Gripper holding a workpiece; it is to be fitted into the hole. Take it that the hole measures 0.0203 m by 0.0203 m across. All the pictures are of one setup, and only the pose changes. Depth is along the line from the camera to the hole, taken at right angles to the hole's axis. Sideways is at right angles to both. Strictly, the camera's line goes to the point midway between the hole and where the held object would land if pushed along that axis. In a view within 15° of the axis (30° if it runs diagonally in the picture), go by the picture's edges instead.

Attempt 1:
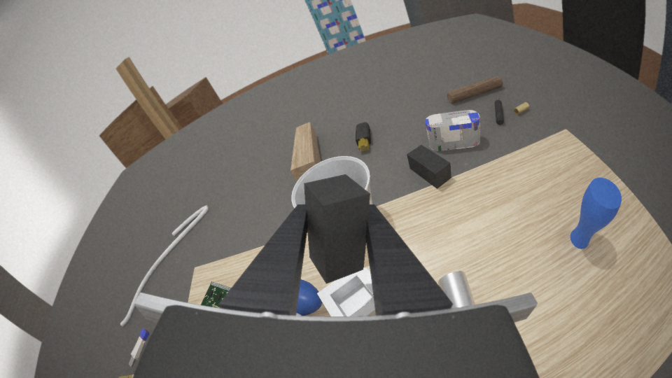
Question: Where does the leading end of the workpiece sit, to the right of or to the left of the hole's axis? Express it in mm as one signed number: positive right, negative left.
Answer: +5
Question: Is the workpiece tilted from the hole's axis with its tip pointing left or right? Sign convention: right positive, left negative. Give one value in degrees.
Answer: -25
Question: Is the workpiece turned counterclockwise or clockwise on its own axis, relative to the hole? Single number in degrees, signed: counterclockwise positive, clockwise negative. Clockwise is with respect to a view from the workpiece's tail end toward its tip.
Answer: 0
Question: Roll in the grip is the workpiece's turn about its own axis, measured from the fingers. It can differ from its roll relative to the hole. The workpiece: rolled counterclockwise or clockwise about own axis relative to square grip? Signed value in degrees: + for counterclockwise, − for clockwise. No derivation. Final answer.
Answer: +27
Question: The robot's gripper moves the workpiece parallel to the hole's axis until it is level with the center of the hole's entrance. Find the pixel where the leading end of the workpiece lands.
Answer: (357, 291)
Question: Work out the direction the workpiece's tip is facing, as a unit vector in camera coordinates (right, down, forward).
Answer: [0.00, 0.88, 0.47]
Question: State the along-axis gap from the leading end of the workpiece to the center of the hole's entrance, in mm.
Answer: 33

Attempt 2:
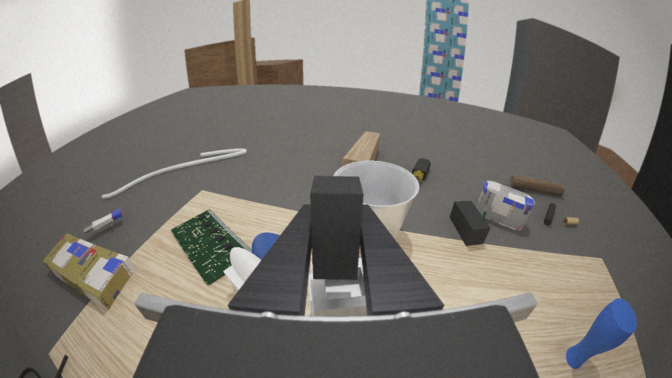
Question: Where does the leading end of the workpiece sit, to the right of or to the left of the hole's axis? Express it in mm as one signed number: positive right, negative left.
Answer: -5
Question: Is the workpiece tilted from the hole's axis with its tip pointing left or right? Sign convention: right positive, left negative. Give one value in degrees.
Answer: -1
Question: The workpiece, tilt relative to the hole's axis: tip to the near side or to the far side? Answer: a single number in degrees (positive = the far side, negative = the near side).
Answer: -6
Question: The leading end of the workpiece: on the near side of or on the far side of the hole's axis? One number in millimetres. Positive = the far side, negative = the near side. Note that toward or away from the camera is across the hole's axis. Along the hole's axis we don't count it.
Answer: -1
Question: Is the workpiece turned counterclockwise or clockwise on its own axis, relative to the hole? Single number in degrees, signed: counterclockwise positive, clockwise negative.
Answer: -7
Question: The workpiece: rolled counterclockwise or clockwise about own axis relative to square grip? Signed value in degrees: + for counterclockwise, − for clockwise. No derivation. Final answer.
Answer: 0
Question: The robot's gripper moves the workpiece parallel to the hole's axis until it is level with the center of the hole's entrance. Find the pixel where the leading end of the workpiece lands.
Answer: (335, 282)
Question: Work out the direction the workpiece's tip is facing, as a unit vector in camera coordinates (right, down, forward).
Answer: [-0.02, 0.93, 0.37]
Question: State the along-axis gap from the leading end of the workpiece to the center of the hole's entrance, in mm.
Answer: 12

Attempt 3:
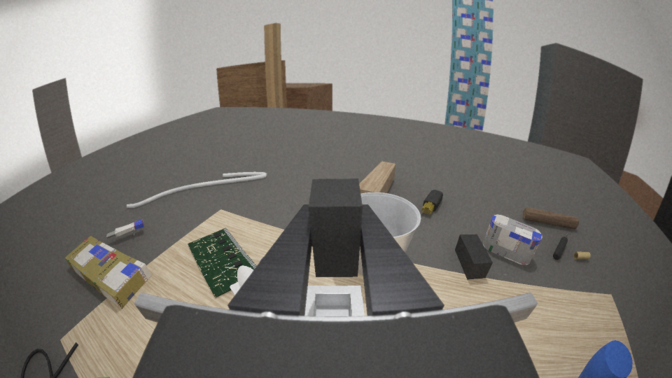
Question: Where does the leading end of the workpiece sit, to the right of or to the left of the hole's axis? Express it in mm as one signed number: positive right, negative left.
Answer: +2
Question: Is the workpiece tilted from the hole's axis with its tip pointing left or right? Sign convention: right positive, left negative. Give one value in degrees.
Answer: +1
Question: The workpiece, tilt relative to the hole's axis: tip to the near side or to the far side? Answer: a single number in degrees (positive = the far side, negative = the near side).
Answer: +10
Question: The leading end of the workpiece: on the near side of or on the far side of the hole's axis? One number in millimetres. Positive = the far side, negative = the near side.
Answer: +4
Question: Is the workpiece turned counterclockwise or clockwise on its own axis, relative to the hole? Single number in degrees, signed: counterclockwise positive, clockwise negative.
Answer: 0
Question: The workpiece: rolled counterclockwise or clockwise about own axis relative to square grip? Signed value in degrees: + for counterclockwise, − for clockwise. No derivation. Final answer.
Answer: 0
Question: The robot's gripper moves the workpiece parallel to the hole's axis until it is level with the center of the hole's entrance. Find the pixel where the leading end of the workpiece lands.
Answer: (336, 300)
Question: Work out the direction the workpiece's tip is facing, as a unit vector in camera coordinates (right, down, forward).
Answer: [0.01, 0.84, 0.54]
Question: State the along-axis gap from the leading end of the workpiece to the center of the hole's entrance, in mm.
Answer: 30

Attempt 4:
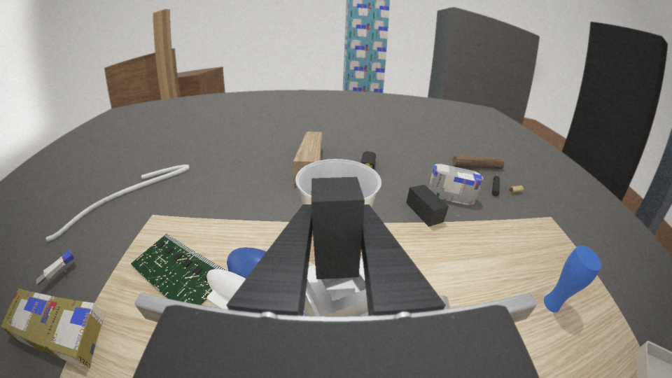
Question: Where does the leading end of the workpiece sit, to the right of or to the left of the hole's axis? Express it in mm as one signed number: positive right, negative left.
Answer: -4
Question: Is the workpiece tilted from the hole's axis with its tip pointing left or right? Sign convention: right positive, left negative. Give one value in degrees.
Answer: 0
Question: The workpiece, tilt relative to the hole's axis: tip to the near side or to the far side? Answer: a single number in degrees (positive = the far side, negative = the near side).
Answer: 0
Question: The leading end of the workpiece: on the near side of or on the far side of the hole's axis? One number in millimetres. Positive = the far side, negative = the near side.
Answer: +1
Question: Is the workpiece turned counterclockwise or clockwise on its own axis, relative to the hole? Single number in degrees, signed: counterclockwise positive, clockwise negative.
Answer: -20
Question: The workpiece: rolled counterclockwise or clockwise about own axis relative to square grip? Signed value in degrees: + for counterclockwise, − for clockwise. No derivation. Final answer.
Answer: +4
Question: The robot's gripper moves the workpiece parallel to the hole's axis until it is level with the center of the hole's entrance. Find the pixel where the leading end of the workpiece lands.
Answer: (336, 279)
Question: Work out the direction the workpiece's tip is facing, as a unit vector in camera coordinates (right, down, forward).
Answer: [0.00, 0.88, 0.47]
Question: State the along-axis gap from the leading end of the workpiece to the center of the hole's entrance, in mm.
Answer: 12

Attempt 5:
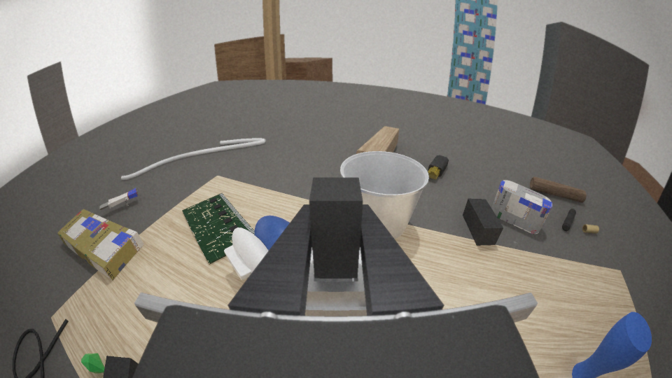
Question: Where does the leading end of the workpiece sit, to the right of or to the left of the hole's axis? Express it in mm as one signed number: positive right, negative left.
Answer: 0
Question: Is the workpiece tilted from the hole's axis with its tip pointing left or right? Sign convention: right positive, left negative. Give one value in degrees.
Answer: 0
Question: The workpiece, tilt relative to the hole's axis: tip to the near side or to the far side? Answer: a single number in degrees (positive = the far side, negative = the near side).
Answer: 0
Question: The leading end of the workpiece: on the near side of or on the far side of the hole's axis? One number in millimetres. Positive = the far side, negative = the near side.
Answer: 0
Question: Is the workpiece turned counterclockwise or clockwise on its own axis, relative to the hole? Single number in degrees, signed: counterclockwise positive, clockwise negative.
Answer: 0
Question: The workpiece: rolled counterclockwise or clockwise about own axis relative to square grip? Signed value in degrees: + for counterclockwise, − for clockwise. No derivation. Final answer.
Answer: 0
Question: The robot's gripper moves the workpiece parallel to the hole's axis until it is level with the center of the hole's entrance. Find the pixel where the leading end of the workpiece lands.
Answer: (335, 265)
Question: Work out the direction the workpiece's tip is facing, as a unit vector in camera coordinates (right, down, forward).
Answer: [0.00, 0.88, 0.47]
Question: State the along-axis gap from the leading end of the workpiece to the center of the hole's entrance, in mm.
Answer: 2

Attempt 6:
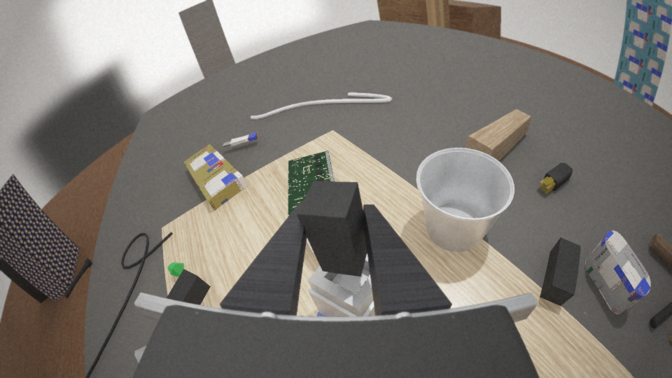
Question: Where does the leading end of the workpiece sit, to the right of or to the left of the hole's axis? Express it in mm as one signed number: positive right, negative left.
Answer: 0
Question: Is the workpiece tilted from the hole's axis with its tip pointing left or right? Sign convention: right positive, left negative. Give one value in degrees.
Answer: +3
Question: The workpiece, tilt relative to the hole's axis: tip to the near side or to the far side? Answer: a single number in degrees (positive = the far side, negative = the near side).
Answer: -1
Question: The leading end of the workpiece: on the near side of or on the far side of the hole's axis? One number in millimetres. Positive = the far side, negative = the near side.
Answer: +2
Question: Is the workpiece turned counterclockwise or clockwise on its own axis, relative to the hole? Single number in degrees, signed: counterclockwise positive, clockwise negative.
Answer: +19
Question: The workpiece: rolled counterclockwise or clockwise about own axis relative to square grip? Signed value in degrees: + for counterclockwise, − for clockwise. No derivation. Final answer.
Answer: -16
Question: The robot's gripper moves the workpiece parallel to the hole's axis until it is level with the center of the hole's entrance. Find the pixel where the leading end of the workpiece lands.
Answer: (348, 268)
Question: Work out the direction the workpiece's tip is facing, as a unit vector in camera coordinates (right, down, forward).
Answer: [0.20, 0.75, 0.63]
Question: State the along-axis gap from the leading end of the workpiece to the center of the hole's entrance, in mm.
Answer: 11
